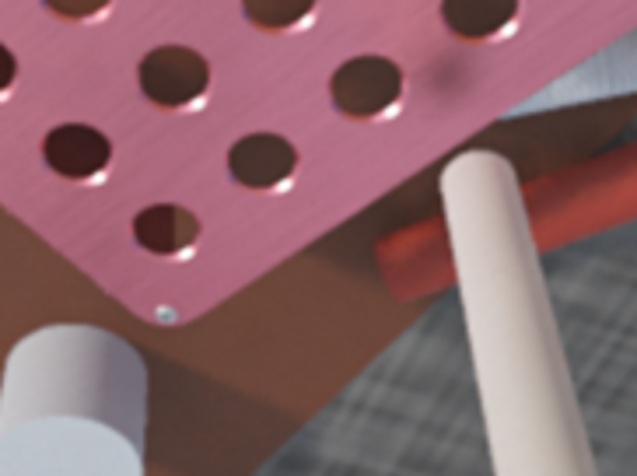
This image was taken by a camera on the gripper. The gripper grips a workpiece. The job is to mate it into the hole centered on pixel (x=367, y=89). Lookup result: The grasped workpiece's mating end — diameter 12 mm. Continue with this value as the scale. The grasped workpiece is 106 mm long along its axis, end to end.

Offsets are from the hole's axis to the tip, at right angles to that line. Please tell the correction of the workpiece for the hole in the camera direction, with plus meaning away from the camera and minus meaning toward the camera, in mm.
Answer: -12 mm

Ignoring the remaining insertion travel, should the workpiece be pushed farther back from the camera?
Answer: No.

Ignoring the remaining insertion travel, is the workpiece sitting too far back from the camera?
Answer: Yes.

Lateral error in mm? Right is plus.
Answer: 14 mm

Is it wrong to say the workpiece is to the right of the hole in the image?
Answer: No

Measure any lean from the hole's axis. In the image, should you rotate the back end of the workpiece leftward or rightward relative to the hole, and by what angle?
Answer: Rightward, 2.6°

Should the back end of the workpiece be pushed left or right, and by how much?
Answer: Right, 2.6°
